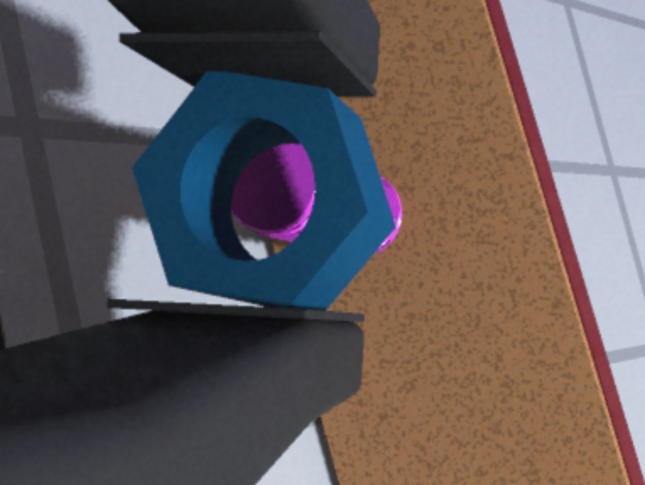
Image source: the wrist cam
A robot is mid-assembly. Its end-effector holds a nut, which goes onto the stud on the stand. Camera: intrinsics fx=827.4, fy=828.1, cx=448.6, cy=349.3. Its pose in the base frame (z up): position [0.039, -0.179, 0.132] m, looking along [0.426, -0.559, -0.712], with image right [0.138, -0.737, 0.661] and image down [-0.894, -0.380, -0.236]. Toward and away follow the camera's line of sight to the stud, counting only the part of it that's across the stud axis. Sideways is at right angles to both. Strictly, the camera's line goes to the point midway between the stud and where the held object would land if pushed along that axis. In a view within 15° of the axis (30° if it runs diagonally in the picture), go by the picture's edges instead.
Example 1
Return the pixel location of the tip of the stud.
(269, 179)
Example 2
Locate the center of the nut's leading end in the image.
(290, 207)
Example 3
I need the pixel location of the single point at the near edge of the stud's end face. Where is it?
(313, 194)
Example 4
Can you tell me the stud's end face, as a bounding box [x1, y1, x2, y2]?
[224, 127, 315, 230]
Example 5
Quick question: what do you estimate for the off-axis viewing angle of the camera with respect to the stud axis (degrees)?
30°
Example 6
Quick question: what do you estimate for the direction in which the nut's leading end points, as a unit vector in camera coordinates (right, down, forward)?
[0.18, -0.02, 0.98]
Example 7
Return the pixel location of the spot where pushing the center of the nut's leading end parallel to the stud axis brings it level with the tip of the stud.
(313, 214)
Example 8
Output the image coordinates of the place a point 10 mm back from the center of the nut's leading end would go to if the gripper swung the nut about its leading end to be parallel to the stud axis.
(252, 194)
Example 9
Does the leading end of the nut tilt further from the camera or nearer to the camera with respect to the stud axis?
Further
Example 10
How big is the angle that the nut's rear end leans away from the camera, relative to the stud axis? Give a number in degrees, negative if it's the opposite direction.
-5
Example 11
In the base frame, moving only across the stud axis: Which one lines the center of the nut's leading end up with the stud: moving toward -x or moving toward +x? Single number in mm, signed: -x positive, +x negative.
-4.6
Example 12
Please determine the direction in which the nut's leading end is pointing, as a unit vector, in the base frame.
[0.46, -0.68, -0.58]
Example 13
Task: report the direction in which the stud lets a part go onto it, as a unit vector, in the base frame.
[0.46, -0.73, -0.50]
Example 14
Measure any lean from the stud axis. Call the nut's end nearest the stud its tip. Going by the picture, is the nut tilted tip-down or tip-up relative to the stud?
tip-down
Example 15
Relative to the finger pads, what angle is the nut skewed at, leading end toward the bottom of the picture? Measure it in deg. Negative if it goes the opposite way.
0
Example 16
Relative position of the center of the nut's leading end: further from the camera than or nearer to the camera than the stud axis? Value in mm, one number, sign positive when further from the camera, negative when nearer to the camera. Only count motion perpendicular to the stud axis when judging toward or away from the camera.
-8.3
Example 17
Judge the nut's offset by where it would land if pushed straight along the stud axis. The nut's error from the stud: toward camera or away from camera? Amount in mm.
Toward camera, 8.3 mm.
